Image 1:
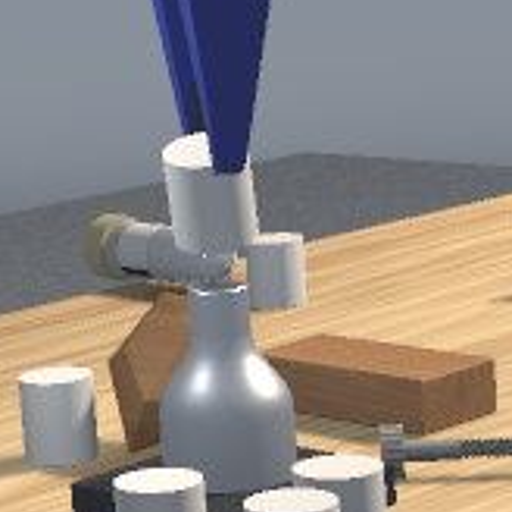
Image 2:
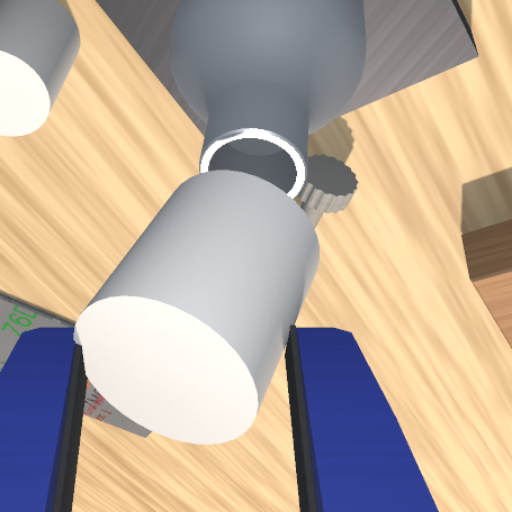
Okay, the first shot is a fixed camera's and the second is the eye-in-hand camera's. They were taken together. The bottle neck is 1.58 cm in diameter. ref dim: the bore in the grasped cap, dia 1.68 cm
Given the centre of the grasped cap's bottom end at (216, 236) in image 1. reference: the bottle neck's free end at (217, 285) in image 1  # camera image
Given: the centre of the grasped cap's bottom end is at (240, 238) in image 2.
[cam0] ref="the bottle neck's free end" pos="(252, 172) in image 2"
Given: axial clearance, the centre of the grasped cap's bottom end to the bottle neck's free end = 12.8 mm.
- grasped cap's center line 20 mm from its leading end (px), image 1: (207, 166)
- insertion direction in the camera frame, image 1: [0.09, 0.98, 0.15]
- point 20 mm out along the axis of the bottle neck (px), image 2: (240, 276)
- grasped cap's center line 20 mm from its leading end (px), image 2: (180, 343)
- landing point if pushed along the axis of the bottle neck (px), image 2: (248, 175)
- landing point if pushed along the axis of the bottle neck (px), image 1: (220, 285)

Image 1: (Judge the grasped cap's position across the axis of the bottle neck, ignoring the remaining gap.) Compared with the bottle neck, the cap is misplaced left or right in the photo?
Right

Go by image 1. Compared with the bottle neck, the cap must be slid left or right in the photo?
Left

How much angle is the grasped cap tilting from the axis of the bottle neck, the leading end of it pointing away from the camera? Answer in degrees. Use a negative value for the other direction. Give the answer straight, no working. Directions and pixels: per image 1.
16

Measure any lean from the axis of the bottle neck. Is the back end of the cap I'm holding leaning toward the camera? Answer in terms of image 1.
Yes.

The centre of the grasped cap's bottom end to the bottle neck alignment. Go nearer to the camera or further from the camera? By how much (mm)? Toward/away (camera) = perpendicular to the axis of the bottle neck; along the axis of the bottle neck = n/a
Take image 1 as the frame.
further, 0.4 mm

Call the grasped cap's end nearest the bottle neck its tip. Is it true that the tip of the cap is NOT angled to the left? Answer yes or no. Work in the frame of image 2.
yes
